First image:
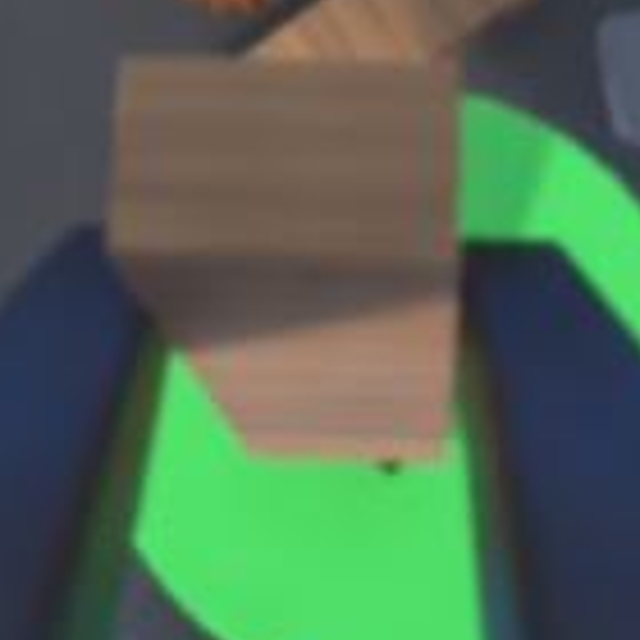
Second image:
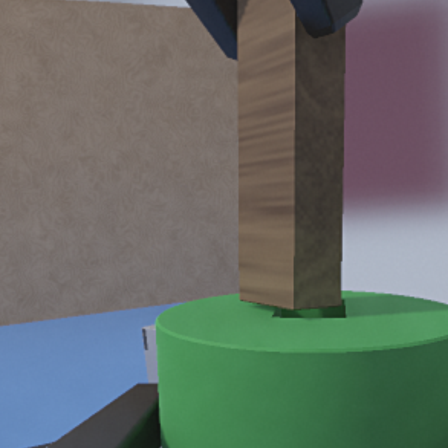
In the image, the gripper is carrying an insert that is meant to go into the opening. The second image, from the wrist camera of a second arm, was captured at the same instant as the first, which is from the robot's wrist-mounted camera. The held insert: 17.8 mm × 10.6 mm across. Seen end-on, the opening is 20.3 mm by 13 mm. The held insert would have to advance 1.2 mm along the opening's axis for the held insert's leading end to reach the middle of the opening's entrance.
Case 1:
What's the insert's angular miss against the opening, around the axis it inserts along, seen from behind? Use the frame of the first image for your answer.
40 degrees counterclockwise
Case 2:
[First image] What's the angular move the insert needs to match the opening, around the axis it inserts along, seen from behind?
40 degrees clockwise
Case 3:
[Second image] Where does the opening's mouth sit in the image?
(311, 307)
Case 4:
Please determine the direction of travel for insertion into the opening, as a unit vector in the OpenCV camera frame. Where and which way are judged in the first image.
[0.02, 0.28, 0.96]
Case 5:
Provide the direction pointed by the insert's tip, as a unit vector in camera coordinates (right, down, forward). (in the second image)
[-0.01, 0.99, 0.13]
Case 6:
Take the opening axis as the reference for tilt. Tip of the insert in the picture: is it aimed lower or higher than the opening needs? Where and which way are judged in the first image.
lower
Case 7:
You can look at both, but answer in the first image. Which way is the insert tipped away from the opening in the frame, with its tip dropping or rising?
dropping
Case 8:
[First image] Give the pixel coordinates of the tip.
(350, 402)
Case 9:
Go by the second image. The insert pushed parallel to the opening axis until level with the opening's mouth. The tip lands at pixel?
(288, 310)
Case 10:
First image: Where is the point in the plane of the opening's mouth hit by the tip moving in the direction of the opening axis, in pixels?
(350, 404)
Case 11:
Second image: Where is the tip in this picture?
(288, 303)
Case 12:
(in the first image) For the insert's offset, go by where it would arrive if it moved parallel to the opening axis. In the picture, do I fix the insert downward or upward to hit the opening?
Fix it upward in the picture.
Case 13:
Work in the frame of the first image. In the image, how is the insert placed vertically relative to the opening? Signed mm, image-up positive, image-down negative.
-5 mm
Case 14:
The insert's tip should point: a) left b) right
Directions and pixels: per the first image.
a
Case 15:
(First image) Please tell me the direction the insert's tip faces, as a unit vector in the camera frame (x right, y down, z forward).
[0.06, 0.32, 0.94]
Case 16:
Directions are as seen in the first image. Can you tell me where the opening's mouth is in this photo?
(355, 350)
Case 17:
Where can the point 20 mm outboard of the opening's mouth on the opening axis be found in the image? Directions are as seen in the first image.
(354, 314)
